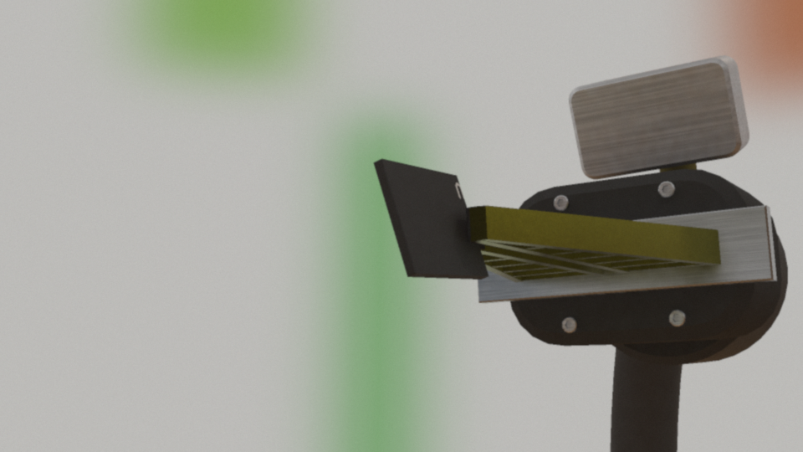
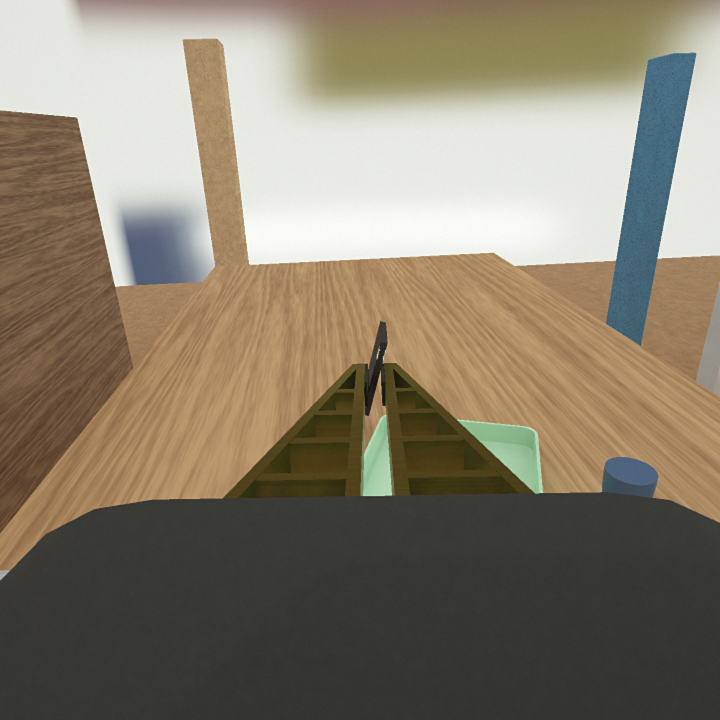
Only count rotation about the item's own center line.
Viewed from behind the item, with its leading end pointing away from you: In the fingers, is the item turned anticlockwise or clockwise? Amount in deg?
Clockwise, 15°
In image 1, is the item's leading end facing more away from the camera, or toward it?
Toward
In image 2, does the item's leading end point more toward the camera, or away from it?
Away
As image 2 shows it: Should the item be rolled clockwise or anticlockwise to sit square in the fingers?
Anticlockwise
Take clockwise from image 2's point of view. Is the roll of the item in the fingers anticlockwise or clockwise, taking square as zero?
Clockwise
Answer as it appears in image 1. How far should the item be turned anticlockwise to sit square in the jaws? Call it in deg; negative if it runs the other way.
-15
